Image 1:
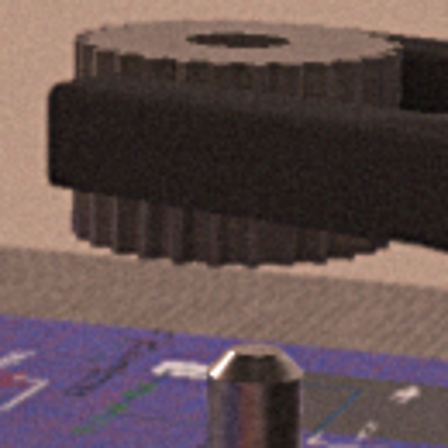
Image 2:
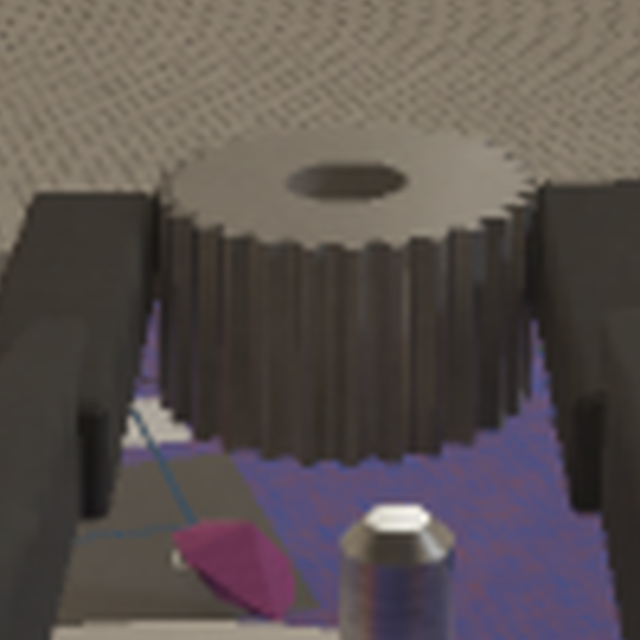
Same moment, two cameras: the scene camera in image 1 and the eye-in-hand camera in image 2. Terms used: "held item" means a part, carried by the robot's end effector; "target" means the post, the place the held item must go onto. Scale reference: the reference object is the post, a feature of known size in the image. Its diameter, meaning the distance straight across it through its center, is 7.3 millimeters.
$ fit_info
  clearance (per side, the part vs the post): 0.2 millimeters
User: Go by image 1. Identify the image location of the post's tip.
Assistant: [255, 349]
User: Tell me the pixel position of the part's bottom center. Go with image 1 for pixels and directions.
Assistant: [233, 232]
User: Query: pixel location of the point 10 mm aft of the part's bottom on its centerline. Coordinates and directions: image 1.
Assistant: [236, 97]
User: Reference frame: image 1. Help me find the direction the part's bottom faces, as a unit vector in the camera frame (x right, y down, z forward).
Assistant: [-0.03, 0.97, 0.23]
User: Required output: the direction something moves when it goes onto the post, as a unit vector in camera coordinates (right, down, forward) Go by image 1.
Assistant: [-0.03, 0.97, 0.23]
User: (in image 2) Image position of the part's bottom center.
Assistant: [345, 388]
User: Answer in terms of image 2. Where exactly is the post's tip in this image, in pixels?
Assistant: [398, 518]
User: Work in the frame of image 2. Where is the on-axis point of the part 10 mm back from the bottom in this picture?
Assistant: [346, 243]
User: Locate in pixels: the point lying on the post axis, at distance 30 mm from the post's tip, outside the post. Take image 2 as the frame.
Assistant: [404, 83]
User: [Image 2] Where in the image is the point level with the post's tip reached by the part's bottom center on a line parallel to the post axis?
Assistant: [342, 519]
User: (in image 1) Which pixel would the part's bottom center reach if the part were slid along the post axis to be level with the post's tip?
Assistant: [229, 358]
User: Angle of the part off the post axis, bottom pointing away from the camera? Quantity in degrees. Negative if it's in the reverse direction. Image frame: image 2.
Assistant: 0
